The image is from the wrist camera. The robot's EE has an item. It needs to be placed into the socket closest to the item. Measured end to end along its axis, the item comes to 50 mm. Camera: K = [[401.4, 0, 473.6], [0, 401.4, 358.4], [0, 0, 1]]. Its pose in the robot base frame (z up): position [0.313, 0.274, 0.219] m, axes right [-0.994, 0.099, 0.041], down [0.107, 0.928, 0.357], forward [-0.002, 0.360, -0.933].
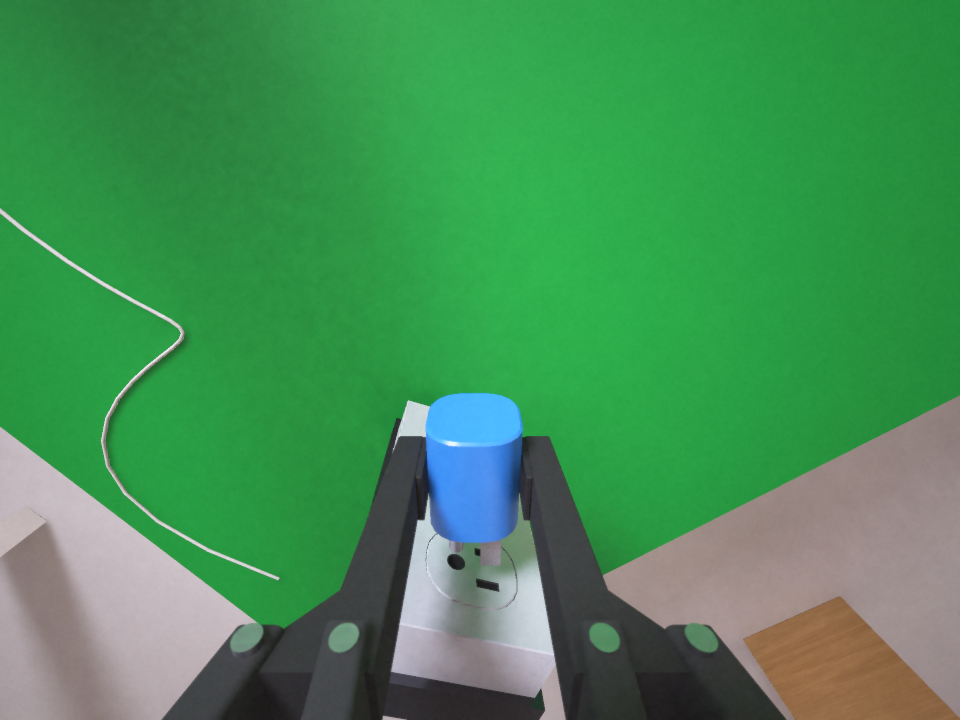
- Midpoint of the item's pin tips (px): (474, 547)
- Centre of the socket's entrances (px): (472, 565)
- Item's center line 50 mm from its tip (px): (474, 416)
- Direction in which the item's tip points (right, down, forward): [0.00, 0.93, 0.37]
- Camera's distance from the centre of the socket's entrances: 15.5 cm
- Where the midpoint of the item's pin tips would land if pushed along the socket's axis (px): (465, 567)
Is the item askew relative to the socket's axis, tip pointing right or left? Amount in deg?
Right, 17.7°
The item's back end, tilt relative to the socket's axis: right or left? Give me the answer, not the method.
Left
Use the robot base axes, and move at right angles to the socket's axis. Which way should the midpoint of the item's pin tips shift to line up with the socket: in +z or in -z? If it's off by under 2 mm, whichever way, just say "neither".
neither
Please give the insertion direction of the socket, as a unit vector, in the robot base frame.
[0.43, 0.90, 0.00]
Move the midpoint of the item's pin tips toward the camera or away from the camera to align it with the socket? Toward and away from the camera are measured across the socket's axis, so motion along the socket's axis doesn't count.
Away
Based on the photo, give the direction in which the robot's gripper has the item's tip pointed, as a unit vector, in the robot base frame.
[0.10, 0.99, -0.02]
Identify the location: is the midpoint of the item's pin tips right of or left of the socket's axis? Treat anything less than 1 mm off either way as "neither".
Left
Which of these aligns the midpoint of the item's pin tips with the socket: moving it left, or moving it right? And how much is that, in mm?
Right, 1.9 mm
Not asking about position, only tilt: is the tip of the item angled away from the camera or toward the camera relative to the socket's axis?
Away
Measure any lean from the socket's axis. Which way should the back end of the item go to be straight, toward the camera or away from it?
Away from the camera, by 8.5°.
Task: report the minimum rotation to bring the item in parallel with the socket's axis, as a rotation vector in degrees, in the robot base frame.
[1, 0, -20]
